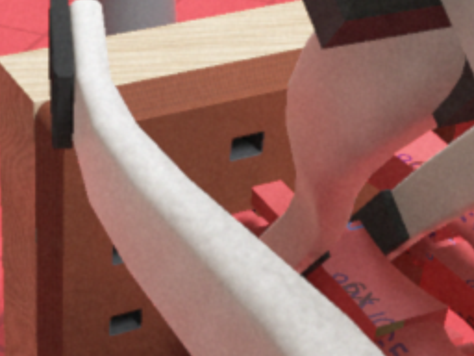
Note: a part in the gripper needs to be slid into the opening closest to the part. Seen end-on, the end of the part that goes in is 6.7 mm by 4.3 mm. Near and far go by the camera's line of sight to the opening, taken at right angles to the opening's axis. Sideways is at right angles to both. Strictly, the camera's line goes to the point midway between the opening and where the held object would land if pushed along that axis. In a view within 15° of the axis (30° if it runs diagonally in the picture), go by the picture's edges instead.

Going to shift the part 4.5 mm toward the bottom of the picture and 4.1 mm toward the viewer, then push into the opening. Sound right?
Not yet. That move goes the wrong way. Swing the part's back end 2° toward the top of the picture, pivoting on its tip. Move the part 4.5 mm toward the top of the picture and 4.1 mm toward the viewer. Then slide it straight in.
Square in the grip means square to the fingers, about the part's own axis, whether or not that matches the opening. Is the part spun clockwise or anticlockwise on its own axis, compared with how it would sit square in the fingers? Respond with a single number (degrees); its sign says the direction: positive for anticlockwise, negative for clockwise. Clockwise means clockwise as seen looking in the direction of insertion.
+2
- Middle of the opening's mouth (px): [247, 146]
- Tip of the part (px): [265, 192]
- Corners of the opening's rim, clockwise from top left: [232, 138], [264, 131], [261, 153], [230, 160]
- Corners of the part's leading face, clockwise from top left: [251, 186], [280, 180], [278, 197], [249, 204]
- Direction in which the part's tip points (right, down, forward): [-0.33, -0.55, 0.77]
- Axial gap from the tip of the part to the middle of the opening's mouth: 9.1 mm
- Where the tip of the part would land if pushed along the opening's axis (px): [242, 171]
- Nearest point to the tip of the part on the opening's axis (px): [270, 166]
